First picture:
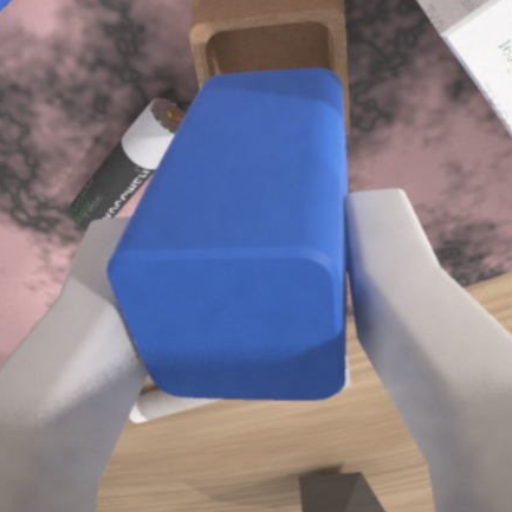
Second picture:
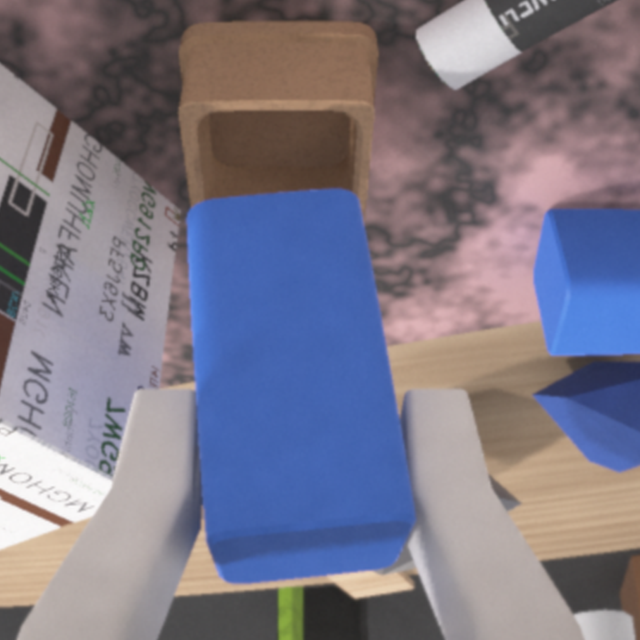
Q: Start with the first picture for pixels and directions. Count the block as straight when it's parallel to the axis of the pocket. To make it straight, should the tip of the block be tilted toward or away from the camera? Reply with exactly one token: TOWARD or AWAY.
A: TOWARD
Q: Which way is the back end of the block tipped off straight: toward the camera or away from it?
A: The back end is tipped toward the camera.
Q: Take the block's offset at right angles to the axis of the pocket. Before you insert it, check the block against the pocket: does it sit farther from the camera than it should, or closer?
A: Farther
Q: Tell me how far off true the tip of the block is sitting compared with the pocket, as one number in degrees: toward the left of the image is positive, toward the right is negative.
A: -7°
